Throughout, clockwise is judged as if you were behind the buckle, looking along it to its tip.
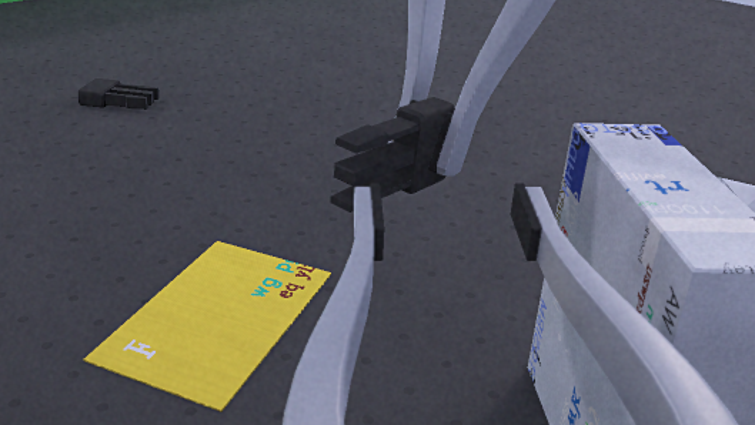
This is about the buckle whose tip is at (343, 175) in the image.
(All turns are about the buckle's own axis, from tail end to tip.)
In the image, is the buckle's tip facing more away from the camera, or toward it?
Toward
